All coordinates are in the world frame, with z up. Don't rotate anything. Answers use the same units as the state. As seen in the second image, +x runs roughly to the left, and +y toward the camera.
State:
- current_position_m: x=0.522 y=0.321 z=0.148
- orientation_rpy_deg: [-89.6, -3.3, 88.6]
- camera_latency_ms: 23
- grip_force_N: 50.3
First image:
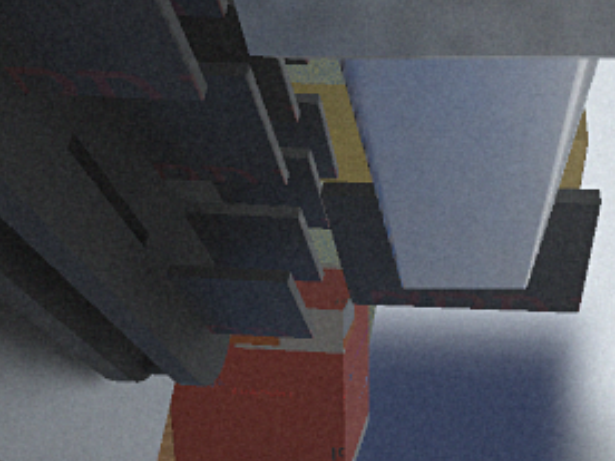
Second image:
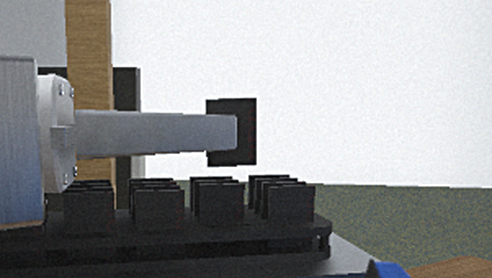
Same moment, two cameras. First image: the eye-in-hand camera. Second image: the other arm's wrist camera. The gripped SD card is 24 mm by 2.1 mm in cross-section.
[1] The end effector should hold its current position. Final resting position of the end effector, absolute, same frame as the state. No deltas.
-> x=0.522 y=0.321 z=0.148
